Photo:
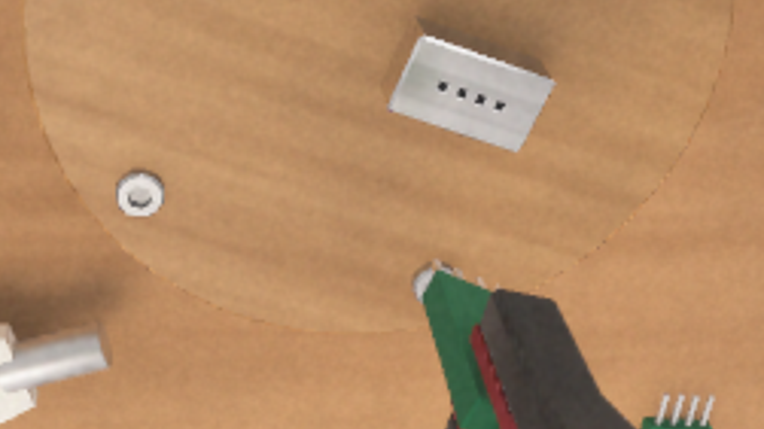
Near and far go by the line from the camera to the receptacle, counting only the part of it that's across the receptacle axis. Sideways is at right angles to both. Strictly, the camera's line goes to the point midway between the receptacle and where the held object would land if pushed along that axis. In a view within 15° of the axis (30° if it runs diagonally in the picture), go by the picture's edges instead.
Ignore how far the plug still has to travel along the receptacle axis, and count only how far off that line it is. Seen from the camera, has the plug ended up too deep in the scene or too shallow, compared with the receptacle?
Too deep
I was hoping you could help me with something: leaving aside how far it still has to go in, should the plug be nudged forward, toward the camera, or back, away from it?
forward
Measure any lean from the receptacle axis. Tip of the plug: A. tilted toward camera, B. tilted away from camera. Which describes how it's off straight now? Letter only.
B
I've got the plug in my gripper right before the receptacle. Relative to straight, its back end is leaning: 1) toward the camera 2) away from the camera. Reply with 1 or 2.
1
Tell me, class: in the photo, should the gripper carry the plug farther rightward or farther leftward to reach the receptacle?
It should carry it farther rightward.
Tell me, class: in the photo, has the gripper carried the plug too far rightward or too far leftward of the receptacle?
It has carried it too far leftward.
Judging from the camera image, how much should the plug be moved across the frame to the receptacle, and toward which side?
8.3 mm toward the right
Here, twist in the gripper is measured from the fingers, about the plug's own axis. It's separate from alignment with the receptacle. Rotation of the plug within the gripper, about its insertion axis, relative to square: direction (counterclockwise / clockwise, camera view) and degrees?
clockwise, 11.7°
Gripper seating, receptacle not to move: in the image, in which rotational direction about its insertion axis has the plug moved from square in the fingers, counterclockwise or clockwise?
Clockwise
